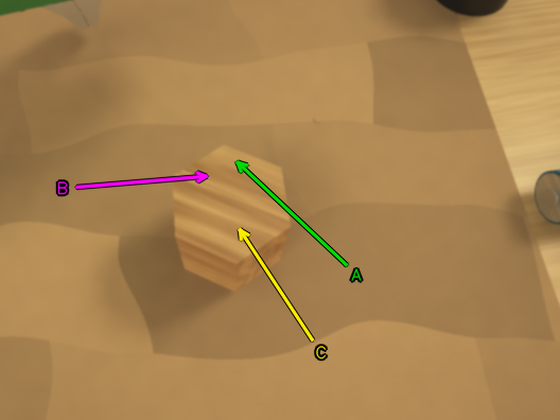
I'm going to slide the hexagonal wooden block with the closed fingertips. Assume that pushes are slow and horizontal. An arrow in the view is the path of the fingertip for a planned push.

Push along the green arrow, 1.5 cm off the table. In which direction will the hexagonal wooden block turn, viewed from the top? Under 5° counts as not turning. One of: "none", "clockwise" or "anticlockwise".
anticlockwise
